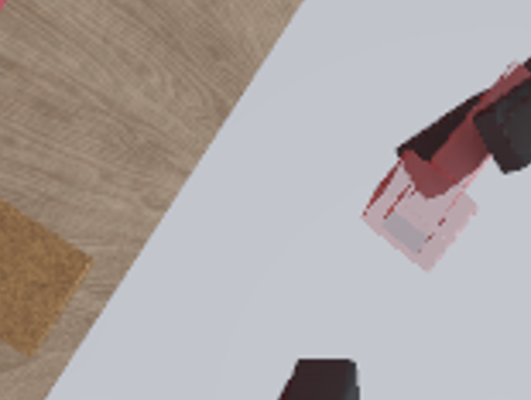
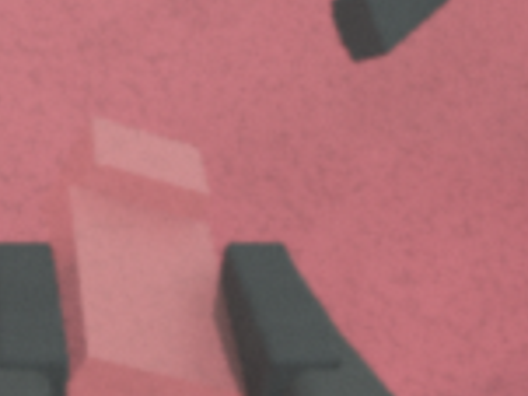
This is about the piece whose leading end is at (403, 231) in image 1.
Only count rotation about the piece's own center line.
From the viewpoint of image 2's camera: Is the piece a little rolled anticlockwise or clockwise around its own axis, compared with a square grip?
clockwise
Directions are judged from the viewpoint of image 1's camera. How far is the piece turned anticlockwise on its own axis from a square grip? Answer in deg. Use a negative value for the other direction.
+20
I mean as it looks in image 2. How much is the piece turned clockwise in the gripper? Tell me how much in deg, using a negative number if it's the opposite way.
+20
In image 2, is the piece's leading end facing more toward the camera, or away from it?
away
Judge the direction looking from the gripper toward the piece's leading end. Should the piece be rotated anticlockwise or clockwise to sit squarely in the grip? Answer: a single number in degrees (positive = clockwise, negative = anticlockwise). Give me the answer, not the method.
-20
